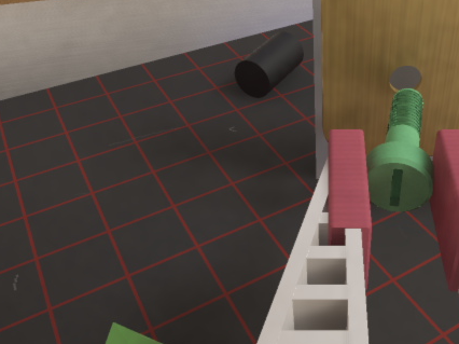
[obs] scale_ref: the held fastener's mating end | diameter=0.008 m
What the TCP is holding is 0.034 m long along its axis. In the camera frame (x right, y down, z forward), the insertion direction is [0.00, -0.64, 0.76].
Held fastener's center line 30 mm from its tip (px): [397, 175]
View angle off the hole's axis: 31°
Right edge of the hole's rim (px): [421, 76]
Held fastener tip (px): [407, 100]
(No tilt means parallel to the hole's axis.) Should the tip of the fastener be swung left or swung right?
It should be swung left.
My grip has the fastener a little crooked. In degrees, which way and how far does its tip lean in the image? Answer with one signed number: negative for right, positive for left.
-10°
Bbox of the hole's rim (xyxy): [389, 65, 421, 93]
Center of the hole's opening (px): [405, 80]
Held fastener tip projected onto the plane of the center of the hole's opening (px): [405, 89]
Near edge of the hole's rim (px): [402, 66]
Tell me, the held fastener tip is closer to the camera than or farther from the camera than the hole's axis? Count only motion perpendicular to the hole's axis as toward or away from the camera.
Farther
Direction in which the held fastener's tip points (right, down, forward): [0.18, -0.64, 0.74]
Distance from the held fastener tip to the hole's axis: 0.28 cm
